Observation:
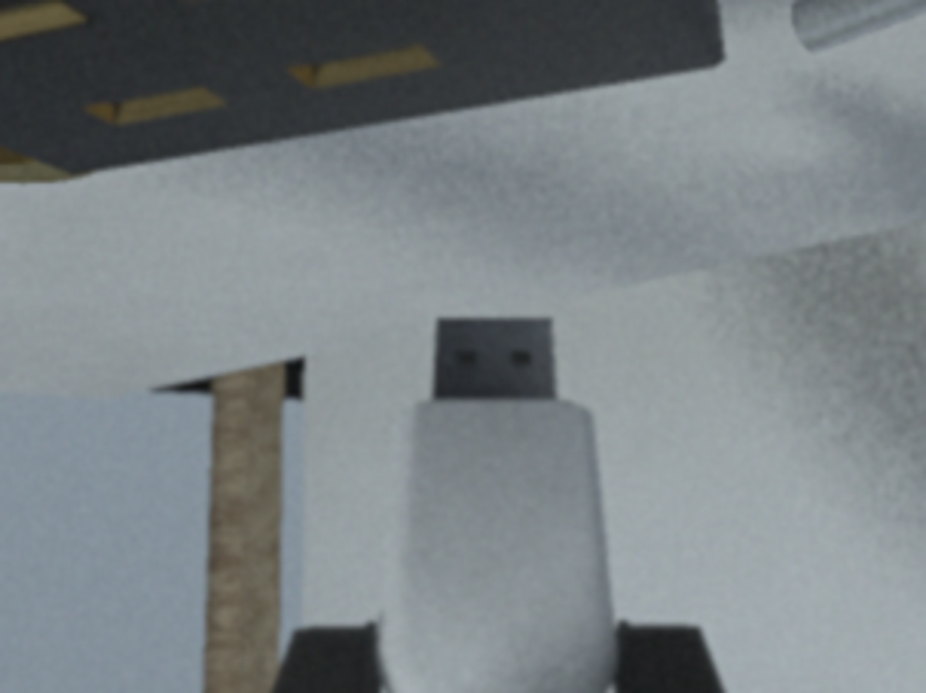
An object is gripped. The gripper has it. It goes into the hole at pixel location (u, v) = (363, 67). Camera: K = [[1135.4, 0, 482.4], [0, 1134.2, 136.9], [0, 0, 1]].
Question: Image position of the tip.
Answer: (494, 331)

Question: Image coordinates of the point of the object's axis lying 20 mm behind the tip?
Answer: (495, 496)

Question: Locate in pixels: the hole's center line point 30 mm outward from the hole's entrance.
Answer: (366, 418)

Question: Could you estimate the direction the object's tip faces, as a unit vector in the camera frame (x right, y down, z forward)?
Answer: [0.00, -0.59, 0.80]

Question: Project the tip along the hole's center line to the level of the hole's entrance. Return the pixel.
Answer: (485, 153)

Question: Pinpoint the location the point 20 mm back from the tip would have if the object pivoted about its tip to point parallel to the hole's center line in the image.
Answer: (503, 537)

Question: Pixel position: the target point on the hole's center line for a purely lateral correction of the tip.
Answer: (365, 284)

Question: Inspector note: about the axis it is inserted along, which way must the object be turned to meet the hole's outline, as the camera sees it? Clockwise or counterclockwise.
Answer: counterclockwise

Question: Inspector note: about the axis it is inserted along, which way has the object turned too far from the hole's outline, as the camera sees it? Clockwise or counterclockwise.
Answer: clockwise

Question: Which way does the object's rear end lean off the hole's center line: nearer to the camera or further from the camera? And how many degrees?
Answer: 34° nearer

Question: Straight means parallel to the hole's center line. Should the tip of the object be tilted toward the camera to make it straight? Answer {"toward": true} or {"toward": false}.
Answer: {"toward": true}

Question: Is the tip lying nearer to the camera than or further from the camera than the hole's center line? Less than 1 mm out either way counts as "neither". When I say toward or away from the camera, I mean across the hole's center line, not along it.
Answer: further

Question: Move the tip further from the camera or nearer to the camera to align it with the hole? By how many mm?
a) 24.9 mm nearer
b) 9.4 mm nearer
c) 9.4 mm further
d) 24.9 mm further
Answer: a

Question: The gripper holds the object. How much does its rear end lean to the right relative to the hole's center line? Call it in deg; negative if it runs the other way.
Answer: -3
